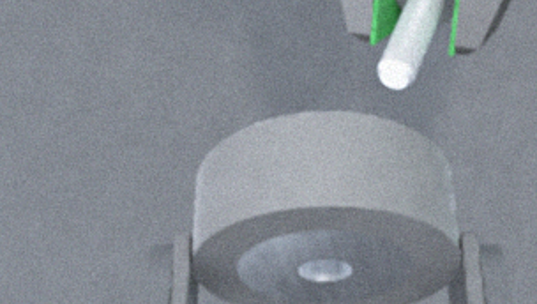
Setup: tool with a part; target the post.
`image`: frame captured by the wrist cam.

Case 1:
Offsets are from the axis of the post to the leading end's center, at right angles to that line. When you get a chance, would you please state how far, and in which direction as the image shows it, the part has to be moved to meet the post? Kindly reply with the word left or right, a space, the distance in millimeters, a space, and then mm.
right 3.1 mm

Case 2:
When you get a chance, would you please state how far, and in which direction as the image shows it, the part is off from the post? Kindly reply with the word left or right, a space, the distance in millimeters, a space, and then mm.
left 3.1 mm

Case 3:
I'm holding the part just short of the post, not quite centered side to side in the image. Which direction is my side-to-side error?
Leftward.

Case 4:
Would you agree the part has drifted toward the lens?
Yes

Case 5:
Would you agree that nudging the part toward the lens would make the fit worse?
Yes

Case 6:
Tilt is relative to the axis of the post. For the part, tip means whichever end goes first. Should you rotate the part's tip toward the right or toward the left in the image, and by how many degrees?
Toward the right, 22°
